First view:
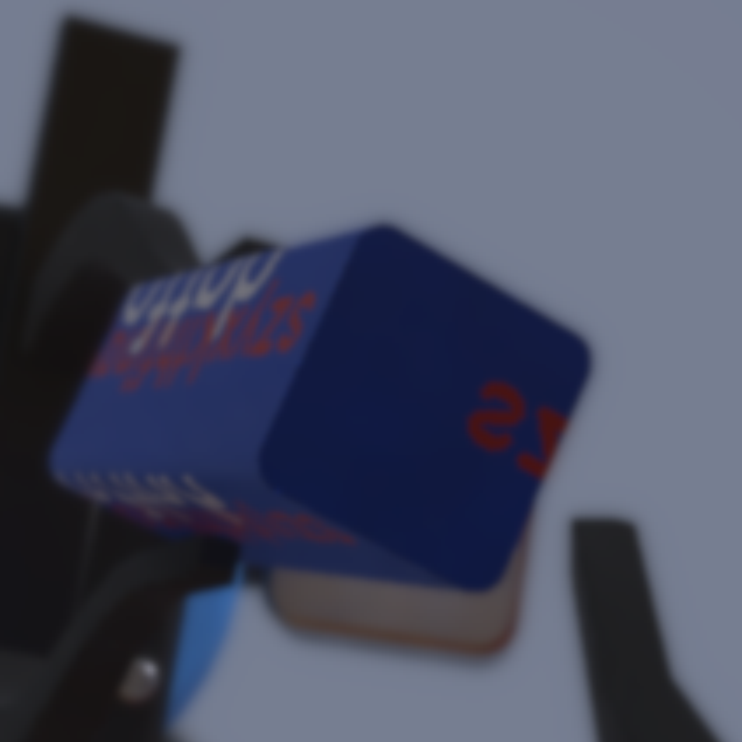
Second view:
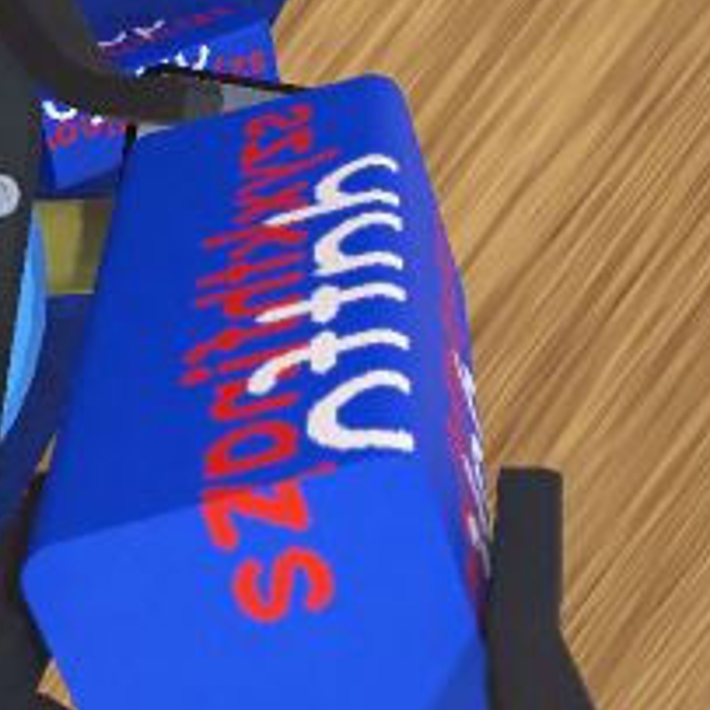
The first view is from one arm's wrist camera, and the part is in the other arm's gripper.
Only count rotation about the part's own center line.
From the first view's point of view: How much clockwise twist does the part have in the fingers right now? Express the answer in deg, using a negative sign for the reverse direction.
14

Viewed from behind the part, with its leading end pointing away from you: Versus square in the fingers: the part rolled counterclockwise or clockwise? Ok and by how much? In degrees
14° counterclockwise

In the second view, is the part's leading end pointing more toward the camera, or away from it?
Away

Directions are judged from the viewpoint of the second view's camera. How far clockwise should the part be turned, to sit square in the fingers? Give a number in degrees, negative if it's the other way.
14
